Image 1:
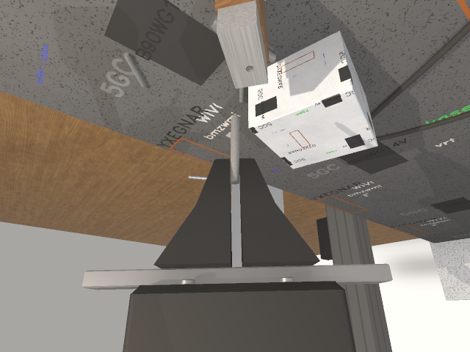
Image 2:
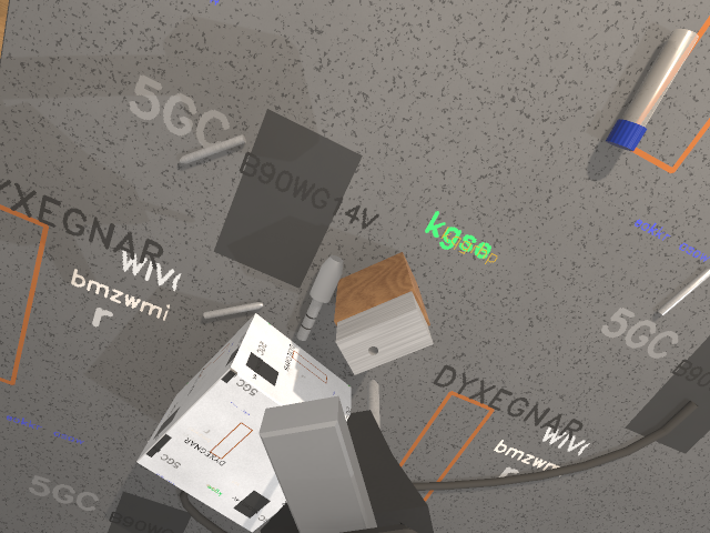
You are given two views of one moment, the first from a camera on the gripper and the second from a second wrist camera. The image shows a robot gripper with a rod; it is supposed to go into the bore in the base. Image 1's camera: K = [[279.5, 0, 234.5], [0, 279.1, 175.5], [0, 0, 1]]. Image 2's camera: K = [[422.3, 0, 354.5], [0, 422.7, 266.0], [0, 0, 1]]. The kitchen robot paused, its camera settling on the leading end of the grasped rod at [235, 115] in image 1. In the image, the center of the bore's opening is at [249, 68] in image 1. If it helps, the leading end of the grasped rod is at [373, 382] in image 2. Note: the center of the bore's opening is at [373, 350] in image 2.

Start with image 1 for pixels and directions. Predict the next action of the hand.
Shift the rod 7.4 mm right. Then guide it straight in.
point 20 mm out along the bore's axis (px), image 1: [250, 97]
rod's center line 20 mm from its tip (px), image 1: [235, 151]
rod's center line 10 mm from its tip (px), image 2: [373, 401]
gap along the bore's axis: 31.2 mm
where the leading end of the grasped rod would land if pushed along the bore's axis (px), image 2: [370, 336]
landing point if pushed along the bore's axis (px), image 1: [236, 68]
